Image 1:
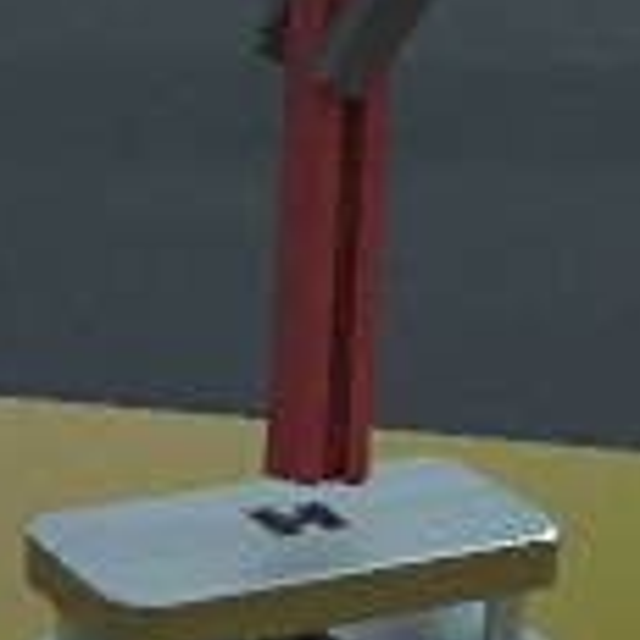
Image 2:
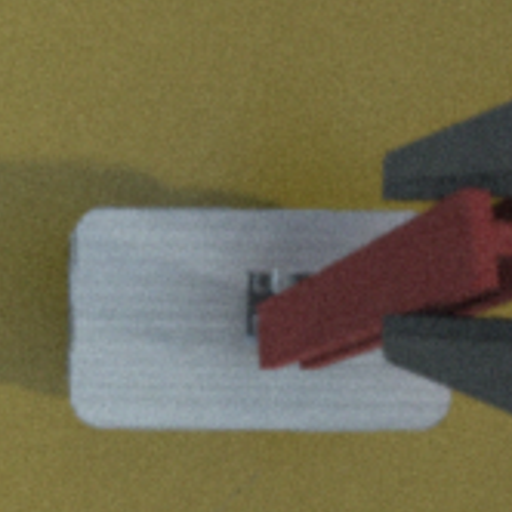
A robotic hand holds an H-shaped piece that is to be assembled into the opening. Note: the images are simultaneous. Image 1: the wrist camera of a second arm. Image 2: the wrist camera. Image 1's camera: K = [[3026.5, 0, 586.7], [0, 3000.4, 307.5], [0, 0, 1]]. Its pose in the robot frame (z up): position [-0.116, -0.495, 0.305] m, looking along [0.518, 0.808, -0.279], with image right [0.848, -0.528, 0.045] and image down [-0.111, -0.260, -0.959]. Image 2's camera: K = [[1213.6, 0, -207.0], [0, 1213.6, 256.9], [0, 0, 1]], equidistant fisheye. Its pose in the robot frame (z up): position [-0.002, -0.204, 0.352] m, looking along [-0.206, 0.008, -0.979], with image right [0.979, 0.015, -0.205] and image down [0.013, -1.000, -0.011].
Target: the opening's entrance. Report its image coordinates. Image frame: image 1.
[300, 516]
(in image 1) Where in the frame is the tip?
[315, 480]
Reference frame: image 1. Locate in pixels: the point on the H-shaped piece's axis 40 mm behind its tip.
[335, 123]
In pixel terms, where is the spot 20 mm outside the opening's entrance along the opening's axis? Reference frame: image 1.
[303, 348]
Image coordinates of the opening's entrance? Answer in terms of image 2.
[280, 306]
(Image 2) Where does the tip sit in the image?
[286, 337]
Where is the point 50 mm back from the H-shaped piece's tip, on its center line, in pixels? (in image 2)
[455, 262]
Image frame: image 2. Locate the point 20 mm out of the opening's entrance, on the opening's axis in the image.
[311, 311]
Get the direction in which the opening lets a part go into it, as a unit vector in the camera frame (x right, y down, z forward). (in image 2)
[0.21, 0.01, 0.98]
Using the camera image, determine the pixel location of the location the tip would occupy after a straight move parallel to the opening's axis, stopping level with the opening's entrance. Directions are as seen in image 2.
[278, 335]
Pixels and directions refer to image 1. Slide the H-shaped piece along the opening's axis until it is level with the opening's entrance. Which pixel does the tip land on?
[314, 527]
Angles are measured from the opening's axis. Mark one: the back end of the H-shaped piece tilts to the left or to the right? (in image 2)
right
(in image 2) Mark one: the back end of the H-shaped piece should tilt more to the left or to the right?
left
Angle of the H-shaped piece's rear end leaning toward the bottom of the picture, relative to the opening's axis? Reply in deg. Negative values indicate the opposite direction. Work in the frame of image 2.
-11
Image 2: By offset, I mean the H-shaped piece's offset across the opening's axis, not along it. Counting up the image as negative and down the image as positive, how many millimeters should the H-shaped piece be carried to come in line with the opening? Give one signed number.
-4 mm
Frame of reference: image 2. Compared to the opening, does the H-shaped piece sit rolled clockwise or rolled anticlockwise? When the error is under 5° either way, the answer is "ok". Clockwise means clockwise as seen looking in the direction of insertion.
ok
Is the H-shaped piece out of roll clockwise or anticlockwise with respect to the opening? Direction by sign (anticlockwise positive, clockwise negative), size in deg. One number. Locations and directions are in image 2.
1
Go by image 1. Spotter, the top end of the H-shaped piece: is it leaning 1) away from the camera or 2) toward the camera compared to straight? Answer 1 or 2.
1
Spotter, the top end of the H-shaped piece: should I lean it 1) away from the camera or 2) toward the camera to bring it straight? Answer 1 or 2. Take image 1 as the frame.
2
